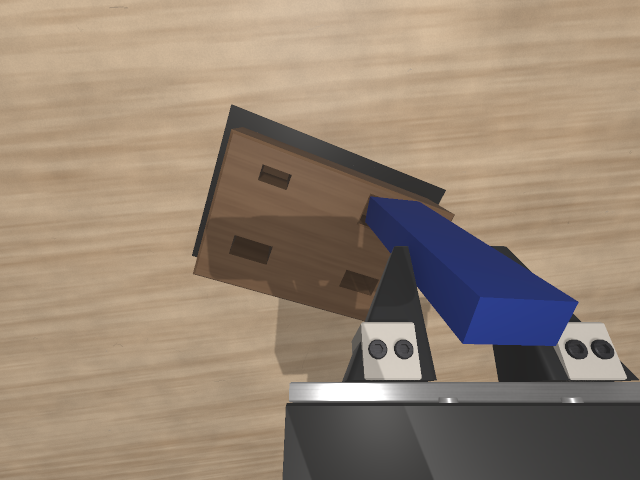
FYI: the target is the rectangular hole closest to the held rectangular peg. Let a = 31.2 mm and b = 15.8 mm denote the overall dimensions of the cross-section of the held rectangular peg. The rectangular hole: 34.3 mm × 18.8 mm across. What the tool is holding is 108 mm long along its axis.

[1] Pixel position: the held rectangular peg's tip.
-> (392, 211)

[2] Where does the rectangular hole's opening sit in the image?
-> (389, 218)

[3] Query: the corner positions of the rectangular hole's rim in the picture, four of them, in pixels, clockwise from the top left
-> (371, 195), (420, 214), (407, 240), (358, 223)

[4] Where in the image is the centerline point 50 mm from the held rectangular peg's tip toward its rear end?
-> (428, 243)

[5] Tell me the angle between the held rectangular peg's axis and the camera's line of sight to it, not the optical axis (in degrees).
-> 27°

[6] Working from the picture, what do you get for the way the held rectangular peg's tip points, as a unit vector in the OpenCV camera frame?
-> [-0.12, -0.38, 0.92]

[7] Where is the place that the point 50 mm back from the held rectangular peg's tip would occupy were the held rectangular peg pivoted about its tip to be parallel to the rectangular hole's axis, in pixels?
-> (425, 242)

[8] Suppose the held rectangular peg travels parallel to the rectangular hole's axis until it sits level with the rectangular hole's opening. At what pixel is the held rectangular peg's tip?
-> (391, 211)

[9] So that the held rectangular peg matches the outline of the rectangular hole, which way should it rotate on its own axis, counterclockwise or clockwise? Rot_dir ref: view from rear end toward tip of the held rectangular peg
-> clockwise

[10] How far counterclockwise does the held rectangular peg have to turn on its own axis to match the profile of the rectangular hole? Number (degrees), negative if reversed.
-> -14

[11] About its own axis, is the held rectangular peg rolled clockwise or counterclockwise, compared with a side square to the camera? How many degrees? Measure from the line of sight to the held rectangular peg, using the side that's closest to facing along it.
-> counterclockwise, 33°

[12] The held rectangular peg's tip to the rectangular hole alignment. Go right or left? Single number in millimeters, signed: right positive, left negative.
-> -0.8

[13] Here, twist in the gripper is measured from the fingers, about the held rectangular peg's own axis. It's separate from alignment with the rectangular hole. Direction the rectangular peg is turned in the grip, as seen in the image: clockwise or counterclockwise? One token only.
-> clockwise

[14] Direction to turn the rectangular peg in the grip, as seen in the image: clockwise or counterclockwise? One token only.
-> counterclockwise

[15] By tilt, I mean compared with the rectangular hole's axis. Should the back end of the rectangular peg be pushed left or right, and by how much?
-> Left, 2°

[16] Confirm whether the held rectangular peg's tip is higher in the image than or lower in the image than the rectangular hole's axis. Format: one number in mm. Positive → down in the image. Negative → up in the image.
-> -5.0

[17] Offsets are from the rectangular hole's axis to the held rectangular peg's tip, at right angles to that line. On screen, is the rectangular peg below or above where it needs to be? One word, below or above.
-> above
